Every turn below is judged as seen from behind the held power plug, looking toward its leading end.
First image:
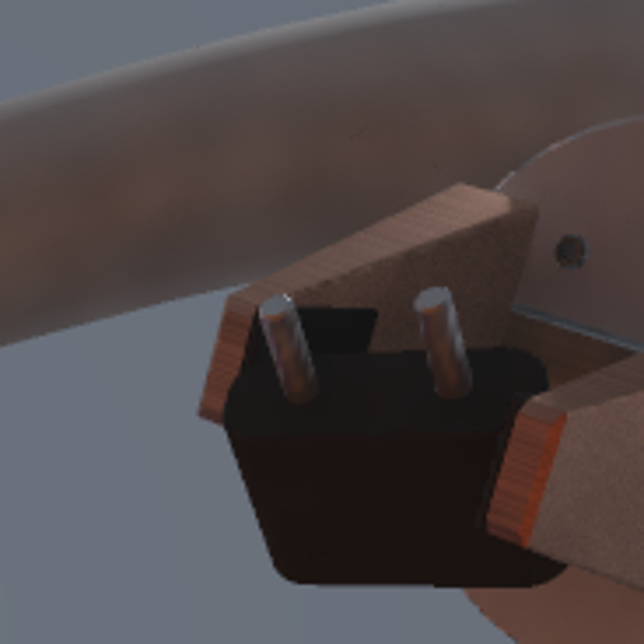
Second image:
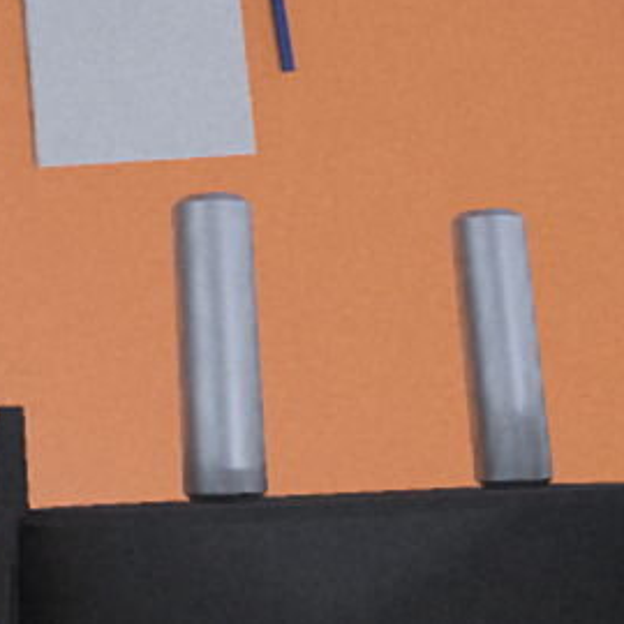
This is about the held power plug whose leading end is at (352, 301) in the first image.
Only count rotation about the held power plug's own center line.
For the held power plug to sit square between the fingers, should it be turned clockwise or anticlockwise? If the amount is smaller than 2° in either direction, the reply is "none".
anticlockwise

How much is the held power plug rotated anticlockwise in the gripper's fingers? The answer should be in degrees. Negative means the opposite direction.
-27
